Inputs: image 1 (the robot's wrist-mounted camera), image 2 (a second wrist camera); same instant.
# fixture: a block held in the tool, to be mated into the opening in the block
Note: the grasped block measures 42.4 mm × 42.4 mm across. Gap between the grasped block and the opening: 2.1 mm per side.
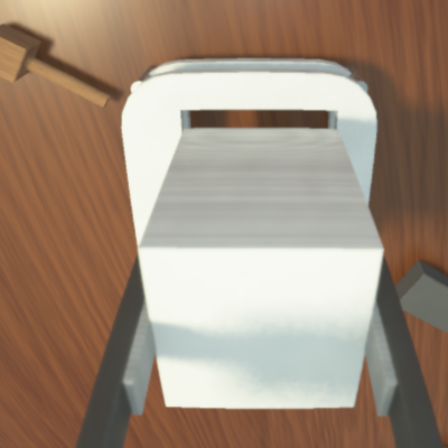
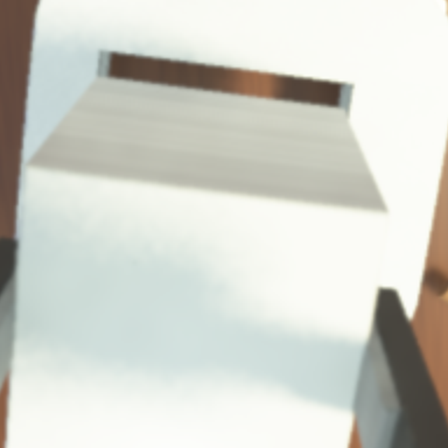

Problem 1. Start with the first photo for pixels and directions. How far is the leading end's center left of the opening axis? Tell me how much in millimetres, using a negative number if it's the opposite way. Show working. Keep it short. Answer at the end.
Leading end at (260, 195), opening at (258, 179)
Gap along the axis ≈ 11.8 mm
Pushed straight in, it lands at (260, 178)
Its miss has a component of 1.8 px right
Scale that way ≈ 3.2 px/mm
Offset = 1.8 / 3.2 = 0.6 mm
Final answer: -0.6
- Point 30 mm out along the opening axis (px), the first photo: (258, 229)
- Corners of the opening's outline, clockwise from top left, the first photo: (180, 109), (338, 110), (327, 242), (190, 242)
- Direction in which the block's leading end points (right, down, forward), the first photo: [0.01, -0.56, 0.83]
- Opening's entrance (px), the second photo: (211, 190)
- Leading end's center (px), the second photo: (205, 210)
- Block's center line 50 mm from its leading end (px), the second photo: (190, 324)
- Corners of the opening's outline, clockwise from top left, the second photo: (99, 49), (354, 83), (317, 320), (75, 289)
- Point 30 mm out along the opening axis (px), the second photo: (205, 241)
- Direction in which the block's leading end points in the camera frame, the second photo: [-0.01, -0.16, 0.99]
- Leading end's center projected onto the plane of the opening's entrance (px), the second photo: (207, 192)
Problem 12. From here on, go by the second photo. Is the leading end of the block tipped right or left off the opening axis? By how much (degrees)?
0°
